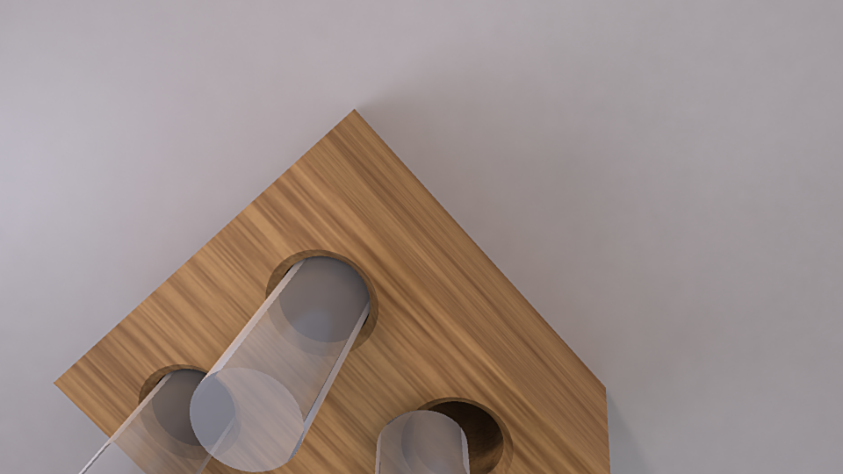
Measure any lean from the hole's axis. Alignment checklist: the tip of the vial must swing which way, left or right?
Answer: right
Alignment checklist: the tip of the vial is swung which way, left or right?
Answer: left
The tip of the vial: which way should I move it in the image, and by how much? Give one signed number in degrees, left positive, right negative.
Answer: -10.2°
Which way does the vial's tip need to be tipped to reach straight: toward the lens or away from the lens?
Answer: Away from the lens, by 3.3°.
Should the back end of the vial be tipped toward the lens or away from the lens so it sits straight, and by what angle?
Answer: Toward the lens, 3.3°
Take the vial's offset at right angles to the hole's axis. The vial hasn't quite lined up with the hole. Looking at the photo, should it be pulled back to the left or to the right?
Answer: It should be pulled back to the right.
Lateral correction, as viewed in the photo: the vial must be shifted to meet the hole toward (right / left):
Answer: Right
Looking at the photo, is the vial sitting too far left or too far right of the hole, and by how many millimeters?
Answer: Too far left, 7 mm
